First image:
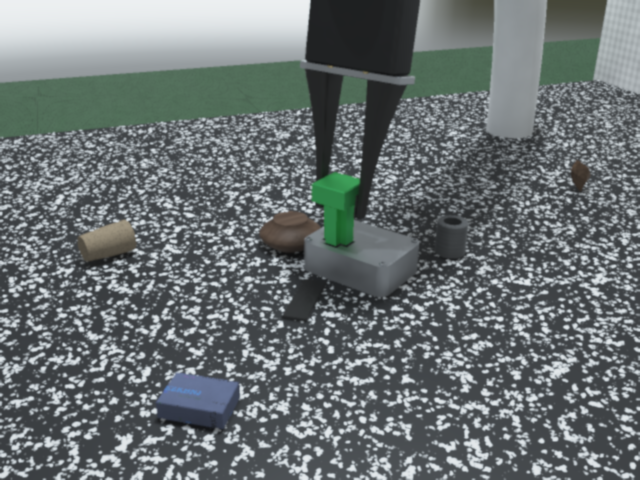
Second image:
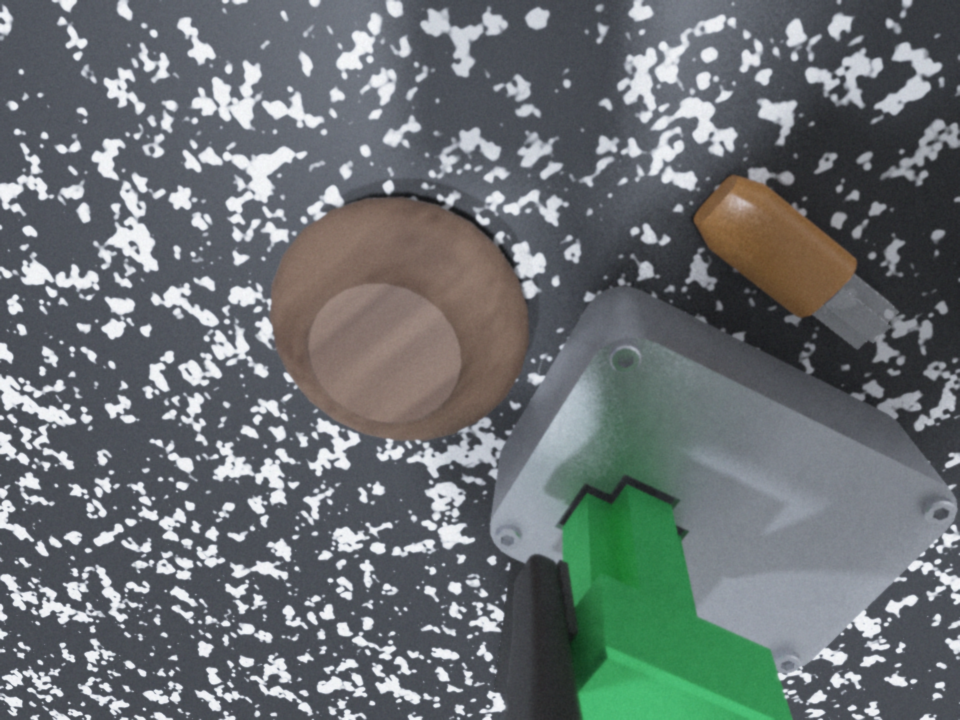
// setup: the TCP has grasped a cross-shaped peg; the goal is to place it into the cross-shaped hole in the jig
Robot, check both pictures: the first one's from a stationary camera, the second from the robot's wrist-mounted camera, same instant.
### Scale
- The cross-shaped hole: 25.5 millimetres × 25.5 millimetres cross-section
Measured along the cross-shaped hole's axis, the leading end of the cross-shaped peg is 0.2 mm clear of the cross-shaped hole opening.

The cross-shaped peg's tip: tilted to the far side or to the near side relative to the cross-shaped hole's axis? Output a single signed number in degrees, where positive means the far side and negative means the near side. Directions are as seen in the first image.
0

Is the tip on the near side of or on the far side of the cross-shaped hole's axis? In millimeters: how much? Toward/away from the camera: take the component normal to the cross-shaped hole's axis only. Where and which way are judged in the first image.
0.2 mm to the far side

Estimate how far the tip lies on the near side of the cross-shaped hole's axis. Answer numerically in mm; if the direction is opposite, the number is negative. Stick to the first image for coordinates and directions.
-0.2

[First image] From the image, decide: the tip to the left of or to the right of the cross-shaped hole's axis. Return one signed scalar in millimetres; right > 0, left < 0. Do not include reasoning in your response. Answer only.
-0.2
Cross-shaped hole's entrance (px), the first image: (338, 240)
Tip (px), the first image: (338, 240)
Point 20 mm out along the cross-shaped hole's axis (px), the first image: (339, 219)
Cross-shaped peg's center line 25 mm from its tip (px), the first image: (338, 214)
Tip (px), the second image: (620, 529)
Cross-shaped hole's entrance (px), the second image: (621, 528)
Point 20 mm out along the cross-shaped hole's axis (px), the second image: (628, 592)
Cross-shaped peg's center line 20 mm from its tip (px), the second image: (627, 592)
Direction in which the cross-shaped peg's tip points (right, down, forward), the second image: [0.10, -0.45, 0.89]
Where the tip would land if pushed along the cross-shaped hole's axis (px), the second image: (620, 528)
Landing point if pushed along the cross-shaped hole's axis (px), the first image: (338, 240)

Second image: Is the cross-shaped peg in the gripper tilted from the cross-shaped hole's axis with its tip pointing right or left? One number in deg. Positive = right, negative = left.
0
